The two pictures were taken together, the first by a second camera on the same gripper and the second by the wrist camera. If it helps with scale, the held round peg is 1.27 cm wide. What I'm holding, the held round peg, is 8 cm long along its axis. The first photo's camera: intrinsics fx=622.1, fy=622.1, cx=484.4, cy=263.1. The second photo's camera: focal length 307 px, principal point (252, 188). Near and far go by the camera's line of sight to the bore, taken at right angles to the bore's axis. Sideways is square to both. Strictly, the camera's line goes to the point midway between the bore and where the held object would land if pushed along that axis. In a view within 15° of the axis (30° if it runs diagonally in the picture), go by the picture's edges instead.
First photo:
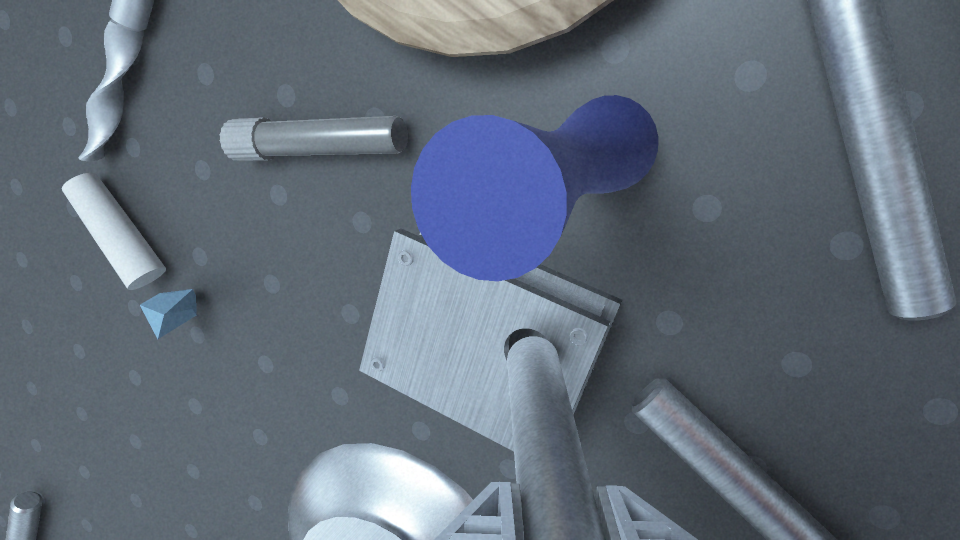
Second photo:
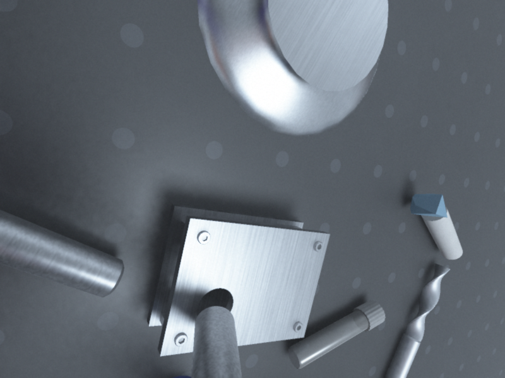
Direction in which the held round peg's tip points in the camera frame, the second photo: [-0.14, -0.20, 0.97]
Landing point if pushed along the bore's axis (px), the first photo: (538, 349)
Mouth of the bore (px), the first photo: (528, 353)
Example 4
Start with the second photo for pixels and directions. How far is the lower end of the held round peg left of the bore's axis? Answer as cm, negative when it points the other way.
0.30
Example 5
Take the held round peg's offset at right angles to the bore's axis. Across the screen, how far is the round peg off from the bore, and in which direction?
3.0 mm to the left
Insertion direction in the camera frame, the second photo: [-0.50, -0.18, 0.85]
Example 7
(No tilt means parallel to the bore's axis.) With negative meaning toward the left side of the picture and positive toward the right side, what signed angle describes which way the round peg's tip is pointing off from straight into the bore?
+19°
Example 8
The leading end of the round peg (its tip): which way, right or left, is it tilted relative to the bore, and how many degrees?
Right, 19°
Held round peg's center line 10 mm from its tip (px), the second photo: (215, 342)
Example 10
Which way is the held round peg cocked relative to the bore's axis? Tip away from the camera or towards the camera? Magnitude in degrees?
11° away
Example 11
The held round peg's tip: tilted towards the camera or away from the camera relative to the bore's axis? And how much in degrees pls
11° away
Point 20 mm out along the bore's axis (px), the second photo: (243, 341)
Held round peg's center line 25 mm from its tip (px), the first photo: (540, 409)
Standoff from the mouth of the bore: 0.53 cm
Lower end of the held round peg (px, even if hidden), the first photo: (532, 357)
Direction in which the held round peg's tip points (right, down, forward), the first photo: [0.00, -0.30, 0.95]
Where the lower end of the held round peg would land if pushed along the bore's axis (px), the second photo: (208, 313)
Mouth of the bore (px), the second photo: (215, 306)
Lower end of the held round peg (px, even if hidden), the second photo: (214, 321)
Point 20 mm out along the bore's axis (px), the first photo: (501, 386)
